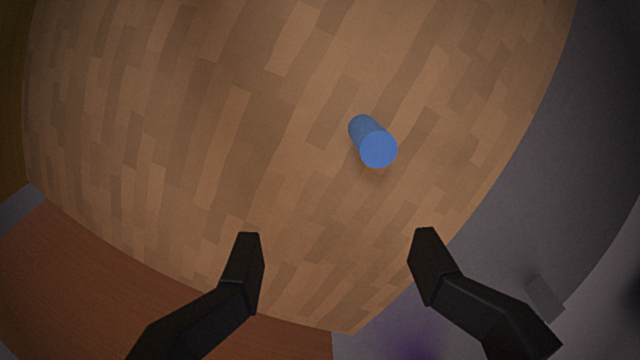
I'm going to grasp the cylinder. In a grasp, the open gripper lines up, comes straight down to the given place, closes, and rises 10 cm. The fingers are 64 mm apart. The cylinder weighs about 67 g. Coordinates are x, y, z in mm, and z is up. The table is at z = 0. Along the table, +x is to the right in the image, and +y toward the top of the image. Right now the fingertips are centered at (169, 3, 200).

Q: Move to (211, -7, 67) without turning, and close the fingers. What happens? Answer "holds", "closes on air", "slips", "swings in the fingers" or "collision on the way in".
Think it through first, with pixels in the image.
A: Open fingertips: (335, 158) and (401, 159)
Their height above the table: 67 mm
Way in: clear.
The fingers overlap it by 10 mm from their tips.
Width at the pads: 34 mm
Once gripped, the pads press on it about 10° from head-on.
Weight: about 67 g
Center of mass: (369, 137), 11 mm horizontally from the middle of where it's gripped
The pads can hold that.
Answer: holds

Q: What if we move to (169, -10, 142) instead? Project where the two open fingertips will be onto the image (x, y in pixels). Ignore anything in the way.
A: (279, 205) and (377, 203)

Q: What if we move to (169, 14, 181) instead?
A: (266, 206) and (401, 203)

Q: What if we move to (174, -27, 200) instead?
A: (280, 295) and (405, 288)

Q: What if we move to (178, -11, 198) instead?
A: (286, 270) and (418, 263)
